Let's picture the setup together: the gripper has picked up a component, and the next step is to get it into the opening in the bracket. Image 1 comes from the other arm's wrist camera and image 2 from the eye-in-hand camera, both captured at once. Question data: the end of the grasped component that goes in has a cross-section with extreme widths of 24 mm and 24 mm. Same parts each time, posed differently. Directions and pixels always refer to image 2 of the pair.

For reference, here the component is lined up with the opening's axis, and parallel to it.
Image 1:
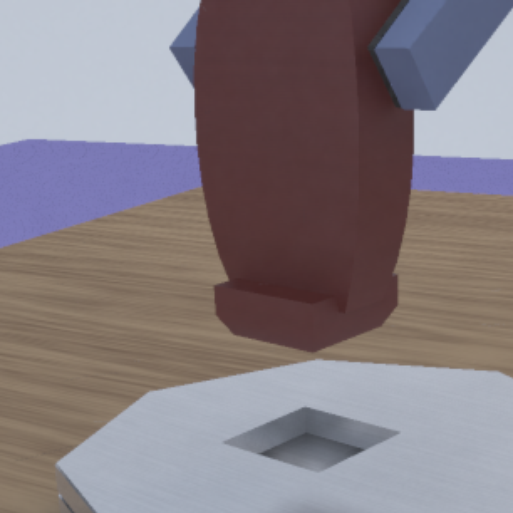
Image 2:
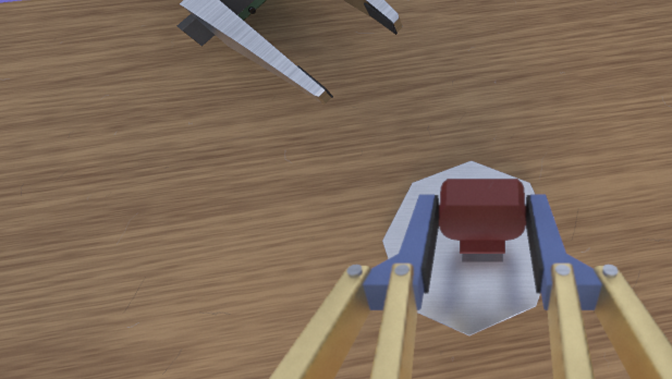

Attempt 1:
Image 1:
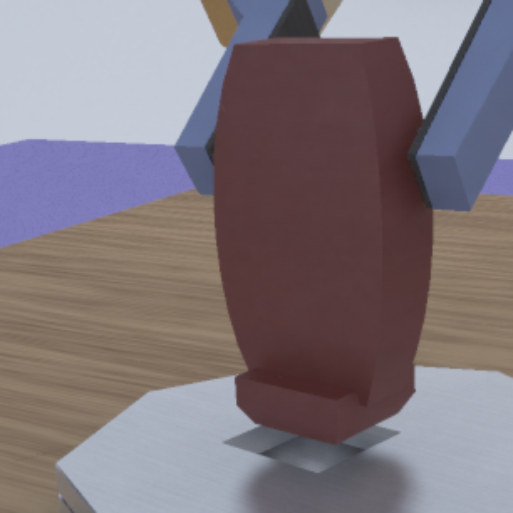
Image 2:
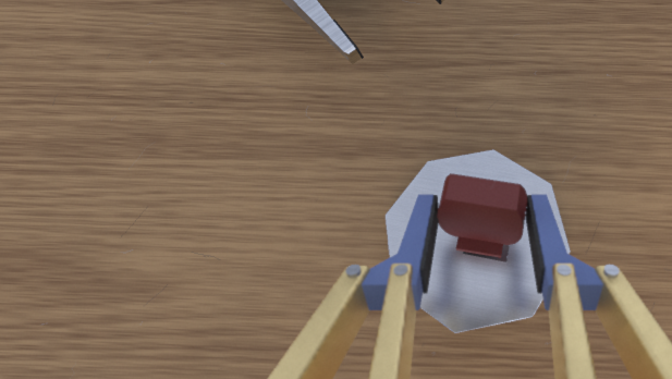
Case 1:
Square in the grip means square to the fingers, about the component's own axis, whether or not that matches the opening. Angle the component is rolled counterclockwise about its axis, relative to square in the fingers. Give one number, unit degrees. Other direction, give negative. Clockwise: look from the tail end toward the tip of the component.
-9
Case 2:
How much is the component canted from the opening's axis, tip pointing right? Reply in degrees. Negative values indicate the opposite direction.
0
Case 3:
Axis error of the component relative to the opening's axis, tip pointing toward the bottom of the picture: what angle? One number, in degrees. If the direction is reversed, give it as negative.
0
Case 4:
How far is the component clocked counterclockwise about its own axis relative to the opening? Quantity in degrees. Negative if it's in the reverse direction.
2
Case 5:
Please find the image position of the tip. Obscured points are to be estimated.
(482,234)
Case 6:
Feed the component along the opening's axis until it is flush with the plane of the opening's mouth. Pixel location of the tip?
(482,235)

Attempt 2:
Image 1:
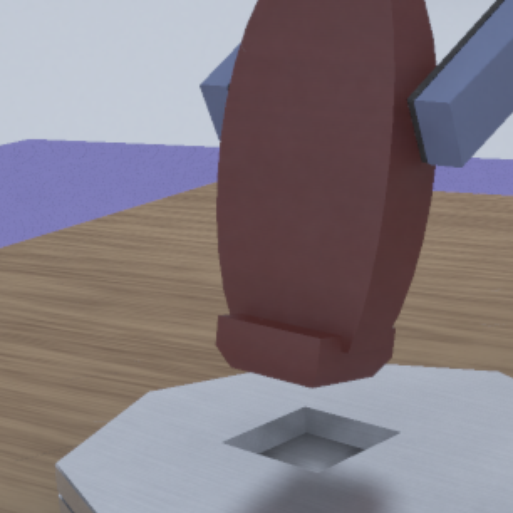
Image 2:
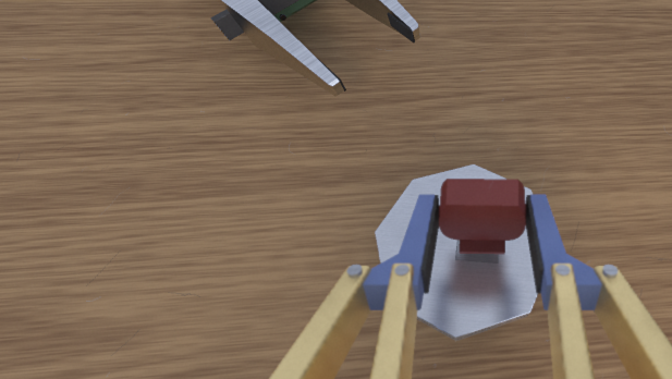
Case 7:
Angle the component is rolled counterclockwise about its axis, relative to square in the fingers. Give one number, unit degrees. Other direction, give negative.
-1
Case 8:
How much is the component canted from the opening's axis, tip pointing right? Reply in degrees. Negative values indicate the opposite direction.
1
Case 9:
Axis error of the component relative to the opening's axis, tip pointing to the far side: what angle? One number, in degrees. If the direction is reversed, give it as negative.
10
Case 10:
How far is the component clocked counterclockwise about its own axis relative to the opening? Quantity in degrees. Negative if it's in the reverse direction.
4
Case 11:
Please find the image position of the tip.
(482,233)
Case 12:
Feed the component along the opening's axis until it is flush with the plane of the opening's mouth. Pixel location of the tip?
(481,242)

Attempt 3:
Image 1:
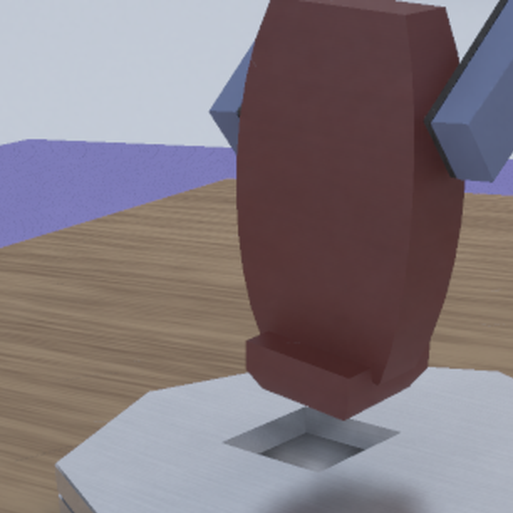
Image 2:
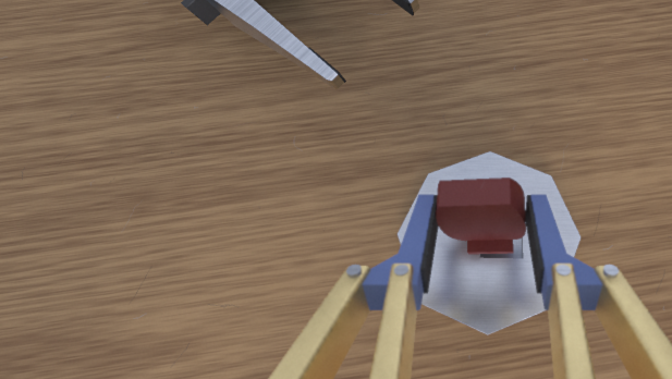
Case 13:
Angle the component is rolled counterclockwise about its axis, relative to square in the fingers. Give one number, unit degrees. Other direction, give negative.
0
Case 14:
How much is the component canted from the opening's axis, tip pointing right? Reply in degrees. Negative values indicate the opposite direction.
7
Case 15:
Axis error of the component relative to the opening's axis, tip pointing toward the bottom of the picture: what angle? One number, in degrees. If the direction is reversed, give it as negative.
2
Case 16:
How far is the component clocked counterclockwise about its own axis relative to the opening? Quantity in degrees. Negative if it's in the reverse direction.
1
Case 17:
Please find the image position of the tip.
(491,233)
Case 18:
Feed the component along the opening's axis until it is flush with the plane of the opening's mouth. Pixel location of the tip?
(491,237)

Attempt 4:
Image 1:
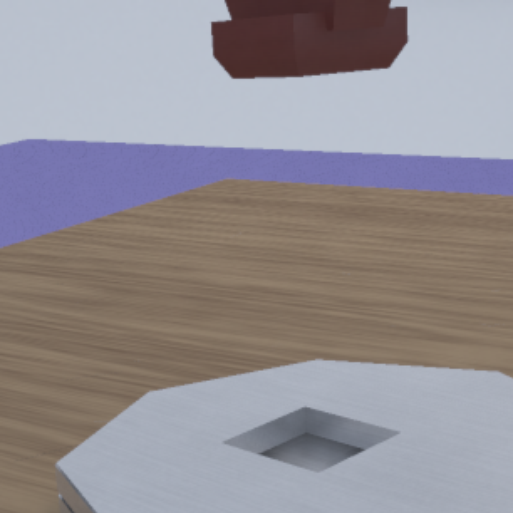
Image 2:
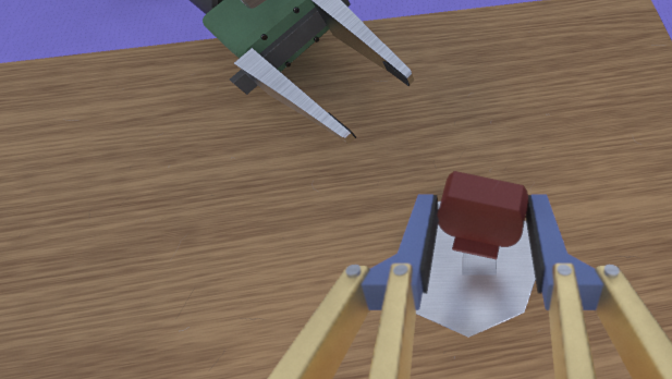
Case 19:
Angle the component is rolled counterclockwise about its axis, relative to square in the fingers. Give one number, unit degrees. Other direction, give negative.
-12
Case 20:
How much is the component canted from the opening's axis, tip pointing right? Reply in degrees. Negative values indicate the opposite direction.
-3
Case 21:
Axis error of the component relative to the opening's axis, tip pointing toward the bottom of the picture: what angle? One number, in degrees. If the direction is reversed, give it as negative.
-2
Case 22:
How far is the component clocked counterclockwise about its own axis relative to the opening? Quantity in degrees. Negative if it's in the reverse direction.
-11
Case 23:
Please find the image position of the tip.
(478,235)
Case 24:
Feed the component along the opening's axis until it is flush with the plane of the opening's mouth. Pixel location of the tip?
(479,261)
